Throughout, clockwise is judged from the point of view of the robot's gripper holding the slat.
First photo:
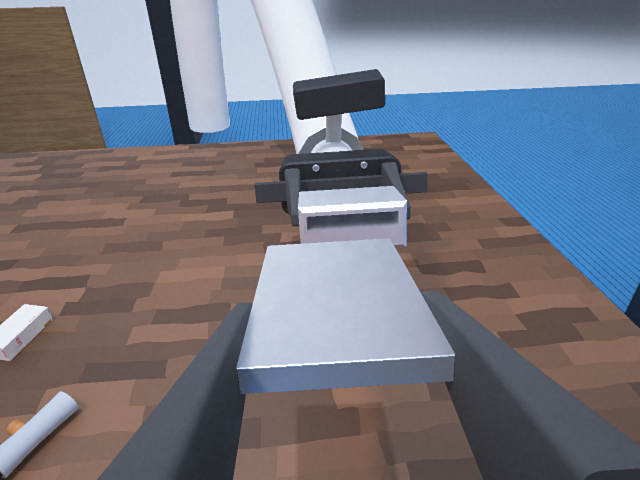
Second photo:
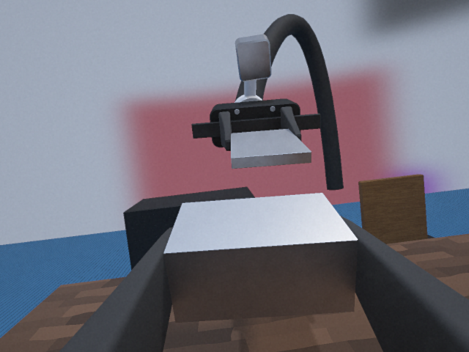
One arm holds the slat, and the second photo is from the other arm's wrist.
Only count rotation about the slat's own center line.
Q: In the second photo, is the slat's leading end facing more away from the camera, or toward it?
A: toward

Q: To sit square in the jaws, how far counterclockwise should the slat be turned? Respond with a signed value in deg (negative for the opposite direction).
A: 0
